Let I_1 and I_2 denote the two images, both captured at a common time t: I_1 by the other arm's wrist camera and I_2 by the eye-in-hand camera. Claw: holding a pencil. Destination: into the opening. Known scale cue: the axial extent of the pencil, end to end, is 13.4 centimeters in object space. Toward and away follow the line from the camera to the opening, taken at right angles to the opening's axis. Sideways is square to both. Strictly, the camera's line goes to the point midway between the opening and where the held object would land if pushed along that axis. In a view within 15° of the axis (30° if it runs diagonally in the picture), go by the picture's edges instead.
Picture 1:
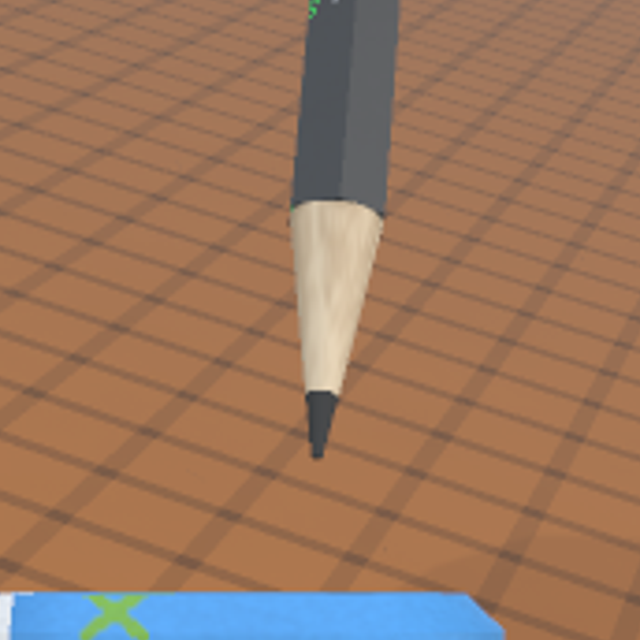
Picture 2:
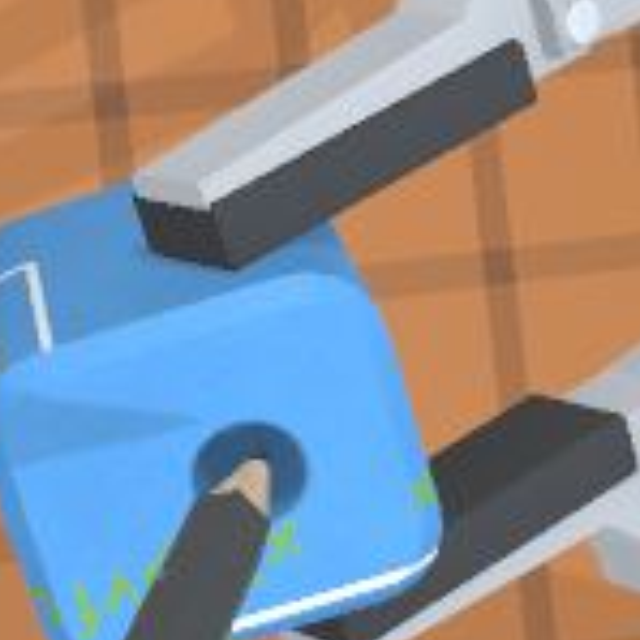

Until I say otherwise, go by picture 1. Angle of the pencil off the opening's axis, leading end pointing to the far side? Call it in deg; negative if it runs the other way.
-17
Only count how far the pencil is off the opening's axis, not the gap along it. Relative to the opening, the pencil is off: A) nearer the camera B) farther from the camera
A
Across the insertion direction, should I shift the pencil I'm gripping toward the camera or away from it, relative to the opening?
I should shift it away from the camera.
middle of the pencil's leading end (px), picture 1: (316, 457)
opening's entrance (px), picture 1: (228, 593)
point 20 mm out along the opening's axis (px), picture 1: (227, 298)
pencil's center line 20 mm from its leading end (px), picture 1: (338, 192)
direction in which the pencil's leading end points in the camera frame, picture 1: [-0.10, 0.87, -0.49]
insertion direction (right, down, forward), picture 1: [0.00, 0.98, -0.22]
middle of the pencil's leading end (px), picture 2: (264, 453)
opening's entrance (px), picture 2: (250, 477)
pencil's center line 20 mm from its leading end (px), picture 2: (223, 539)
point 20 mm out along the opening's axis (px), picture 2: (281, 567)
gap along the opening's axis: 9.0 mm
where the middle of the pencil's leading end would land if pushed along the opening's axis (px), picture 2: (250, 415)
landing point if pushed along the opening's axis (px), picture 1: (318, 593)
